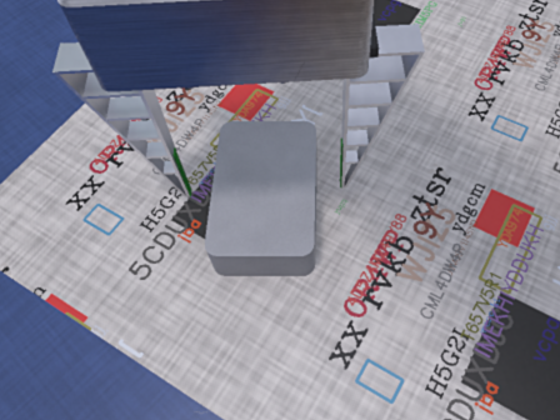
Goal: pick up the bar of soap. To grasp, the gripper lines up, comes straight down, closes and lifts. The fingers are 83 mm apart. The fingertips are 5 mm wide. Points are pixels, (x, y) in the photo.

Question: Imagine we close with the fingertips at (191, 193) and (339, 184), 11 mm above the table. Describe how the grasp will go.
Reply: It's held firmly, and lifts cleanly.
